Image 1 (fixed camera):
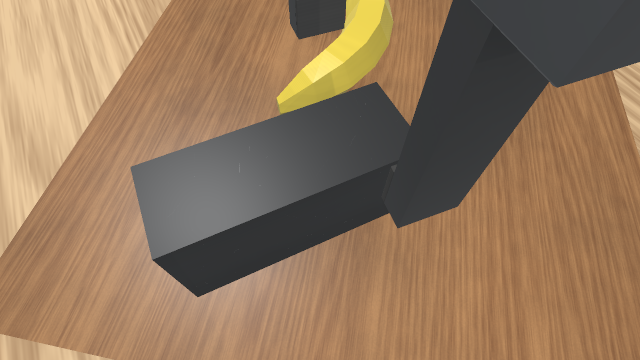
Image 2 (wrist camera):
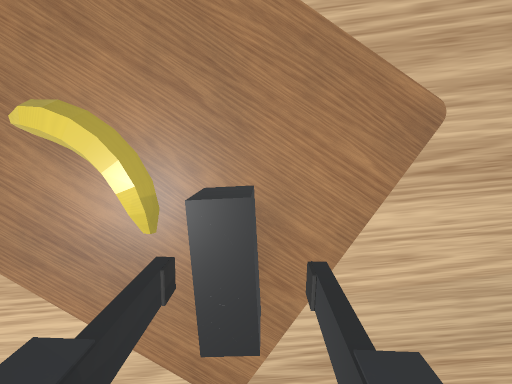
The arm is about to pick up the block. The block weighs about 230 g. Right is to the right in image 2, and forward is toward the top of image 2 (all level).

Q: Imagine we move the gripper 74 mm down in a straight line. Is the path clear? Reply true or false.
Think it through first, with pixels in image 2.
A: Path of the gripper's tip: [240, 275] to [248, 230]
Height above the table: 93 mm to 18 mm
After 39 mm, a finger hits the block at [194, 233].
Answer: false
